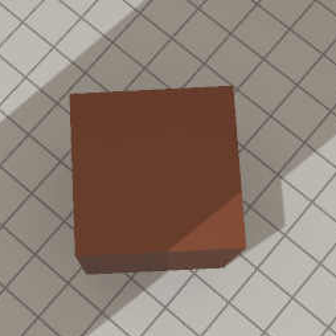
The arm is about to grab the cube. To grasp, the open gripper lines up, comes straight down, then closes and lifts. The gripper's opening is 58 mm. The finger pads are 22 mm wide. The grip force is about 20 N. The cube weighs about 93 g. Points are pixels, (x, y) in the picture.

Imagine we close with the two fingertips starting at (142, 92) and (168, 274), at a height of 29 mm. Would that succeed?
Yes.
